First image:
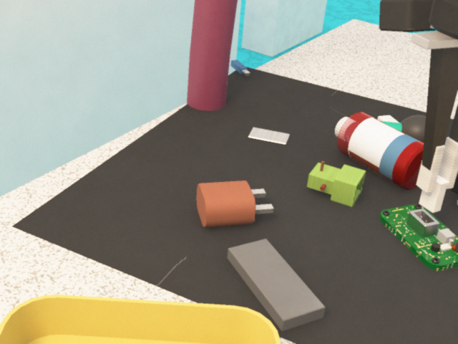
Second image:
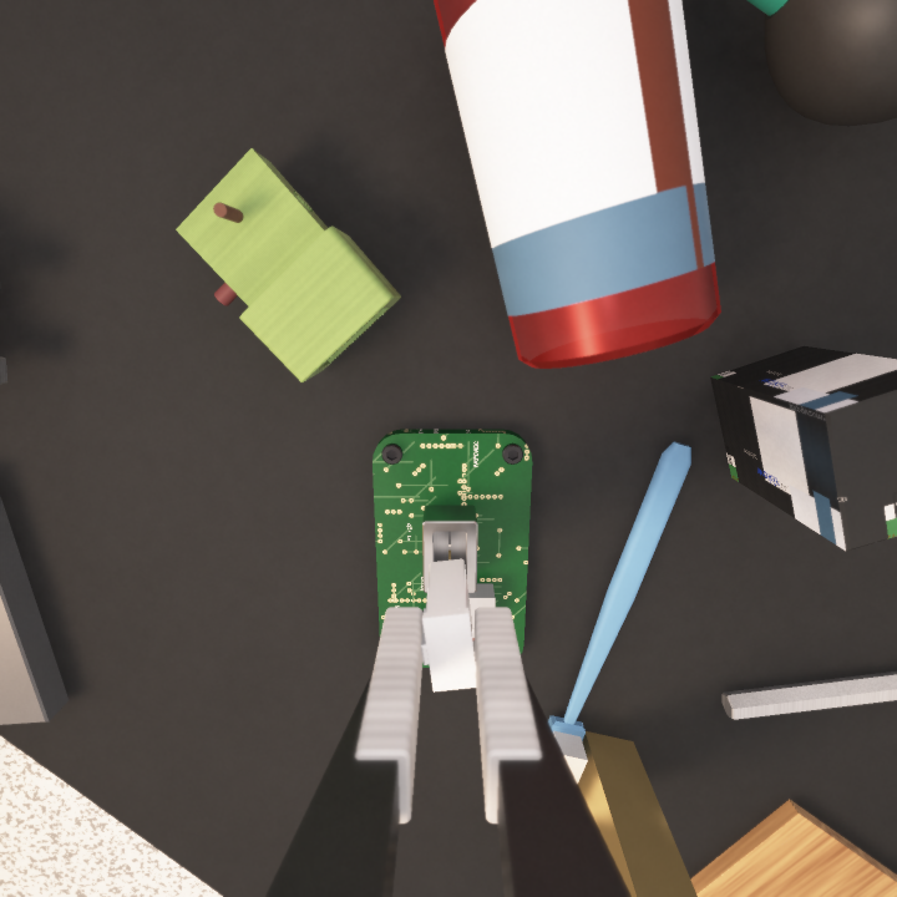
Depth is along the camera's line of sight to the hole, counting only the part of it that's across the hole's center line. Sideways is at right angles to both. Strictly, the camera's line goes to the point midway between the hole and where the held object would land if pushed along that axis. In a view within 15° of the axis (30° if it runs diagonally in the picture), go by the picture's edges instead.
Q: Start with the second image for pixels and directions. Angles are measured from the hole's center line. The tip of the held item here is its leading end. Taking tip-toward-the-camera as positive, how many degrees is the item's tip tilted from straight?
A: -2 degrees
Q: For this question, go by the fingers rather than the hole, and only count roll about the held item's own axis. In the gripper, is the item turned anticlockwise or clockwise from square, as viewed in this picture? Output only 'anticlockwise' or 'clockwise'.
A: anticlockwise
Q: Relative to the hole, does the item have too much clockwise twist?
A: No.
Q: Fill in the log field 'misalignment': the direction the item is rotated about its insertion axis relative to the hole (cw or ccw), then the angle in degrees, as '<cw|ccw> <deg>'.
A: ccw 7
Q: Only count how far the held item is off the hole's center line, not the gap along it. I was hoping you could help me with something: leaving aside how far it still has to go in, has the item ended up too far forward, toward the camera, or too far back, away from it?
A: back
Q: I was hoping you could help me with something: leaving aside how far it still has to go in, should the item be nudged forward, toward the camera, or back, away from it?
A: forward
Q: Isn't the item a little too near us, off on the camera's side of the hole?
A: No
